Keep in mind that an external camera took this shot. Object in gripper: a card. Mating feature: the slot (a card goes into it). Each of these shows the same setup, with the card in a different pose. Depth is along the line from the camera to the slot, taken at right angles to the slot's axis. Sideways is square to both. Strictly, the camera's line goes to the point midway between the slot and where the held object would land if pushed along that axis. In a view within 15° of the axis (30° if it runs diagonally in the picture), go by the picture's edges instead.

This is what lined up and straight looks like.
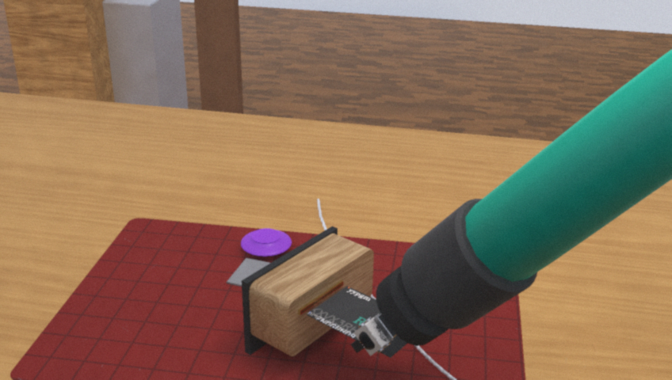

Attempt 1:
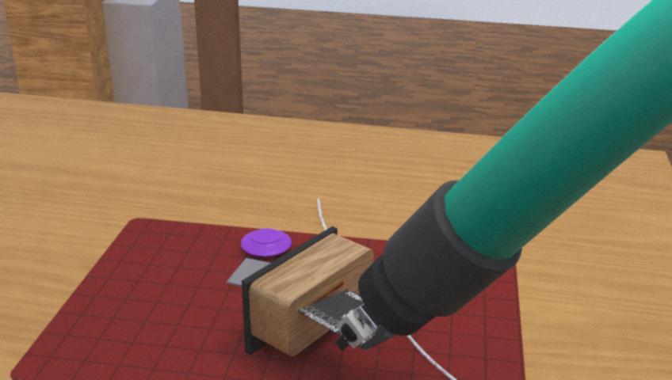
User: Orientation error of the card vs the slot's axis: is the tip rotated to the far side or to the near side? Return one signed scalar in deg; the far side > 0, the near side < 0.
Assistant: 14
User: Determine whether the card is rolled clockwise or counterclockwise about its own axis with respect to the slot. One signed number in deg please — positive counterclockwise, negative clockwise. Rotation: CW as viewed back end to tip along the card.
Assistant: -2
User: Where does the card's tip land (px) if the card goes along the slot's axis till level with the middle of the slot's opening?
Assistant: (318, 297)

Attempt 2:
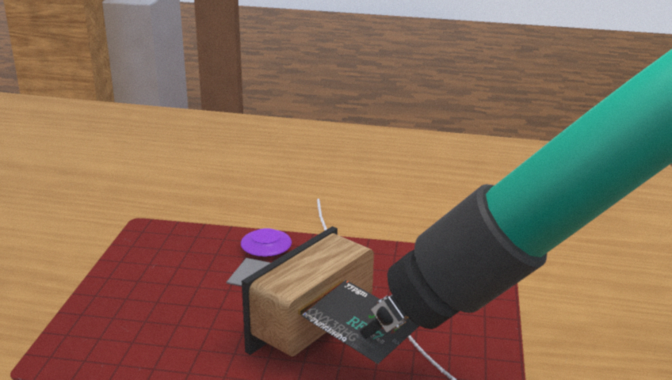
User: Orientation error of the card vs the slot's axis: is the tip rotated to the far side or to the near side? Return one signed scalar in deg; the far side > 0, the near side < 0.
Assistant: 4
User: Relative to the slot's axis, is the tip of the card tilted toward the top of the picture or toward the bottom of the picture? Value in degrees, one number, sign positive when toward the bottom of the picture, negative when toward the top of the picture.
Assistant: -4
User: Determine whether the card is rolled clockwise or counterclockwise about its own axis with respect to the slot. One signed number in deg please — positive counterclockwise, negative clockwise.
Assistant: 12
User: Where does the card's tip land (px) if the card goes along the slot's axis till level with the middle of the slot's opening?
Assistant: (321, 296)

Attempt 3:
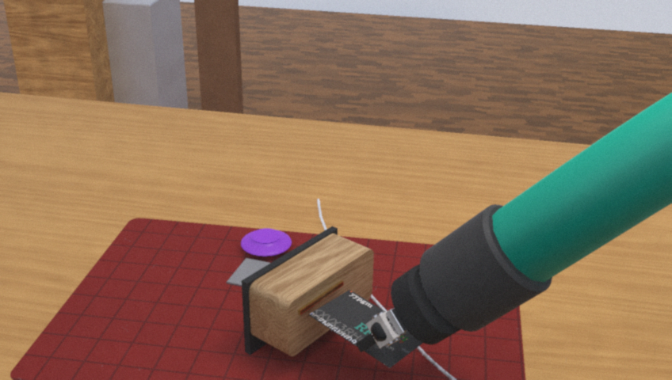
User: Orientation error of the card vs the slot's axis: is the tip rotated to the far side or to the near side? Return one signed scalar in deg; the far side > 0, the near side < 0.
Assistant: -3
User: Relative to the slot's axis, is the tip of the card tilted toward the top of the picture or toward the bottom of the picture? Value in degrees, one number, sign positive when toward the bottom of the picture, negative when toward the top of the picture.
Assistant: -5
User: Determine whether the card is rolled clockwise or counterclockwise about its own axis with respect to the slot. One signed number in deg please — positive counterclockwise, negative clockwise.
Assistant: -3
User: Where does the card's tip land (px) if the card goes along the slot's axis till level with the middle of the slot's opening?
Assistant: (324, 299)

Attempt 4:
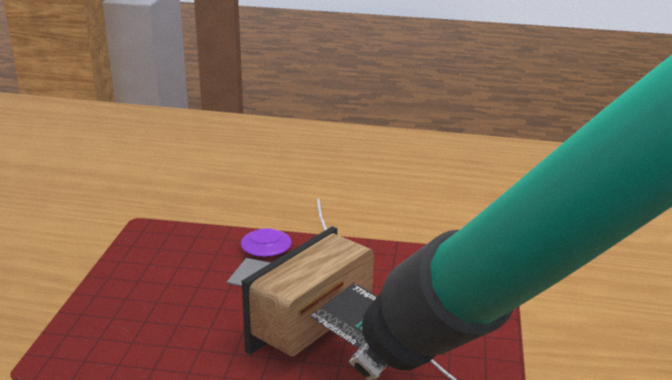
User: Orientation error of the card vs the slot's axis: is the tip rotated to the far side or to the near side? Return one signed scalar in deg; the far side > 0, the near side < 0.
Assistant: 2
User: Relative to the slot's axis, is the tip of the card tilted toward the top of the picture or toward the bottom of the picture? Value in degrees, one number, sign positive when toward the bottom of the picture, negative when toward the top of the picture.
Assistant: -5
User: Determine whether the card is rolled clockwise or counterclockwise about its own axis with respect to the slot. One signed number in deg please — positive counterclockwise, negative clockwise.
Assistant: 10
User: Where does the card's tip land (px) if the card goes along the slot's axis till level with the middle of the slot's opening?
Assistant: (326, 296)

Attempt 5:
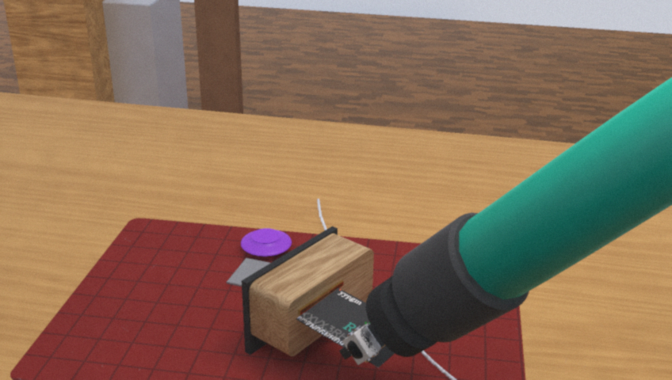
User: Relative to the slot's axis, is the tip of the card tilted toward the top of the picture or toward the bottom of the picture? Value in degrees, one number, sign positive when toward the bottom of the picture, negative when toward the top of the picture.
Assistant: -3
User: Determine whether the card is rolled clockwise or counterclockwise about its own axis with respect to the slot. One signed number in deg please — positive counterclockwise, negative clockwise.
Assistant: 3
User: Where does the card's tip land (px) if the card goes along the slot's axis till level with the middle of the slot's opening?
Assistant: (315, 302)

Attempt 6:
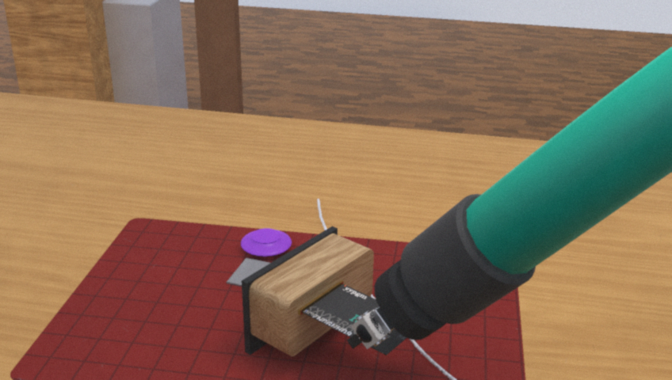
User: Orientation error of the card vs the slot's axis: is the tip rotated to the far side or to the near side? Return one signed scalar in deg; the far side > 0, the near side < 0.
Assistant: 0
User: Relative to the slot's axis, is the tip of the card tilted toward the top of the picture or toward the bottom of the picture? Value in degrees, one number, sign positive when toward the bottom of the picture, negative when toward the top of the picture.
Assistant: 0
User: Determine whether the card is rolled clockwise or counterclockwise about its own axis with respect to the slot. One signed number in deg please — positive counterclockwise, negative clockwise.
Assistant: 0
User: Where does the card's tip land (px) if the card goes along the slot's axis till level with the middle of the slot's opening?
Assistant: (322, 297)

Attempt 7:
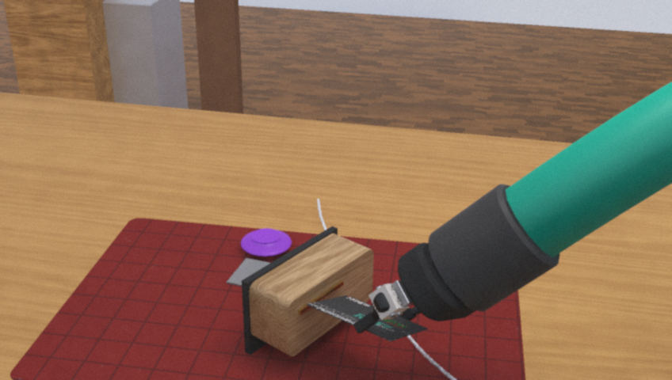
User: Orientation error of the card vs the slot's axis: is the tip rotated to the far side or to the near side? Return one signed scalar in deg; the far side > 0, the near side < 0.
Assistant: 3
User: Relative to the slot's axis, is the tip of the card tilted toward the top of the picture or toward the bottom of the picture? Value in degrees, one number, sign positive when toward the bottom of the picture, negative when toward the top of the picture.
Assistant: 3
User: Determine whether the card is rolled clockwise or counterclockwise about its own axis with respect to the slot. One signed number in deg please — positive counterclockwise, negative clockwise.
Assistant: -19
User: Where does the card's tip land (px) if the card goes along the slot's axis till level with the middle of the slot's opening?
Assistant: (322, 297)
